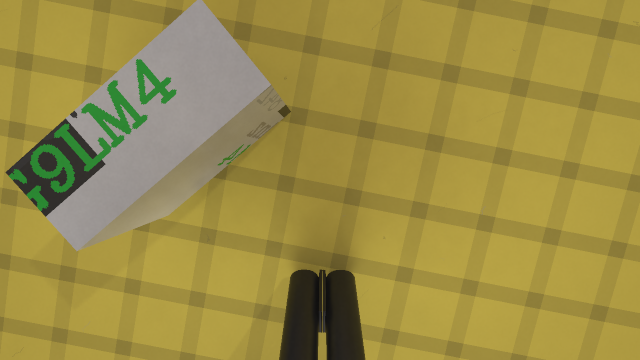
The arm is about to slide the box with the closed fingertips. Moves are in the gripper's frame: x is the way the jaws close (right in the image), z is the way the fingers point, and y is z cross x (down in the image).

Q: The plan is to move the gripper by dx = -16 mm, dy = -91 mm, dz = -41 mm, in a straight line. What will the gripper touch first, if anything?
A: Nothing
